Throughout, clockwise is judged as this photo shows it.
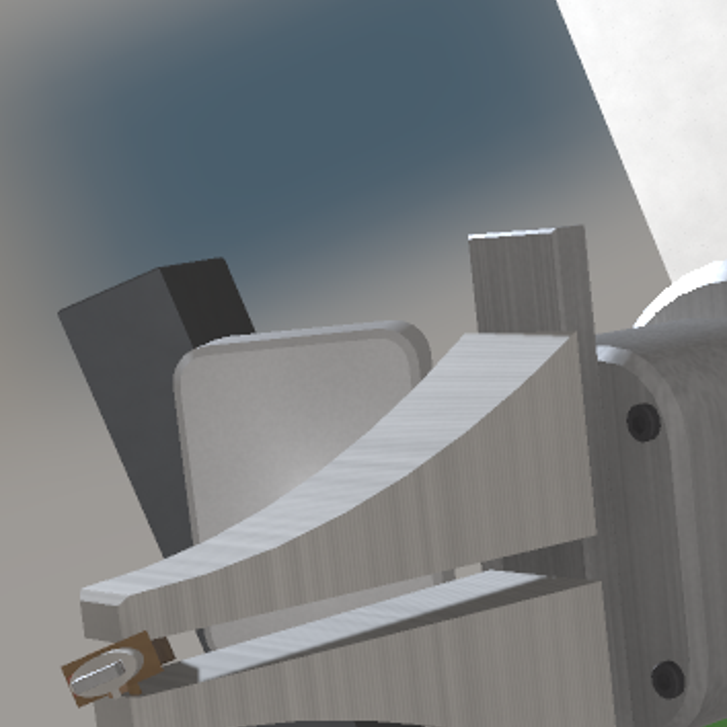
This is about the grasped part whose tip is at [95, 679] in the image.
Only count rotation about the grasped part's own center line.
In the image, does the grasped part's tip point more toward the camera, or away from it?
Toward
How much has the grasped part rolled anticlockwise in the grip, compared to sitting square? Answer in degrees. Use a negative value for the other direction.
16
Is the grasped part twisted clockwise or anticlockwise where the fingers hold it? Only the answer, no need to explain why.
Anticlockwise
